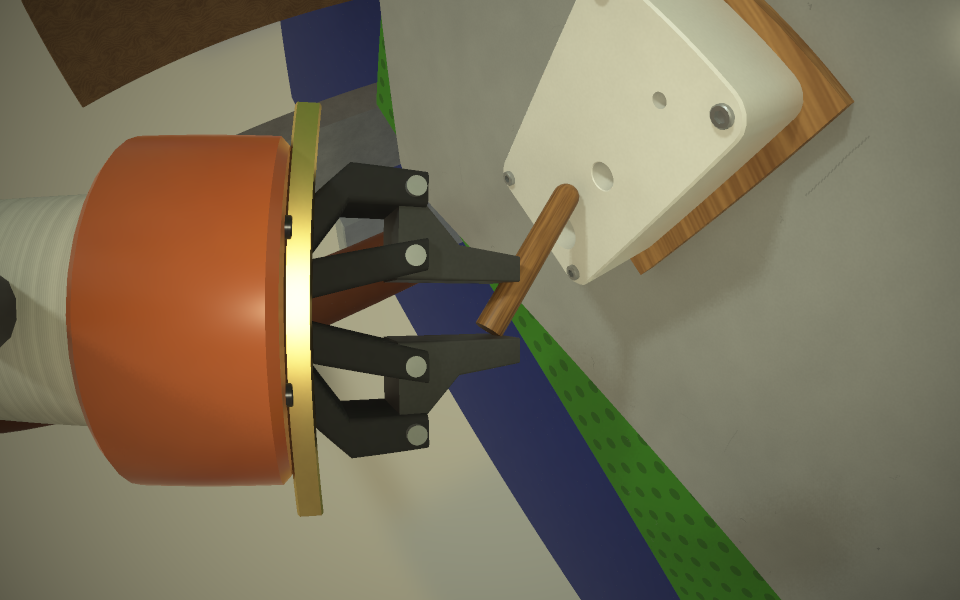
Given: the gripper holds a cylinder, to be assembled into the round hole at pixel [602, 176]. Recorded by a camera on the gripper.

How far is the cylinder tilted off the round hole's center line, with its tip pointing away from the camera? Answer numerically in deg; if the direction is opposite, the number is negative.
-2

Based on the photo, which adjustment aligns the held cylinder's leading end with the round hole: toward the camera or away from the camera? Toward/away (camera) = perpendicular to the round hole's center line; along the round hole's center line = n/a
Toward

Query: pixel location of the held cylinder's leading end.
(571, 186)

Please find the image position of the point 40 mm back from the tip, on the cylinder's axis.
(500, 309)

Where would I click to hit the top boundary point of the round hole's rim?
(596, 162)

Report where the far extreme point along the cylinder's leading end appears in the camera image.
(568, 188)

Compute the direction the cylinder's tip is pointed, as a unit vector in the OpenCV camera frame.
[0.50, -0.84, 0.19]

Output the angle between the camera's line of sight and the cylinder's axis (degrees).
61°

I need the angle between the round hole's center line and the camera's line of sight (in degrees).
50°

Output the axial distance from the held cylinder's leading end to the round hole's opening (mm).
2 mm

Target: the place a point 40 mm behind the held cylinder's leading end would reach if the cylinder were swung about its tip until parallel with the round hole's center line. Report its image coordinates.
(446, 241)

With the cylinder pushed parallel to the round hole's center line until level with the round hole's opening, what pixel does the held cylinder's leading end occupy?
(576, 185)

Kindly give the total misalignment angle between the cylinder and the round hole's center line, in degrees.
32°
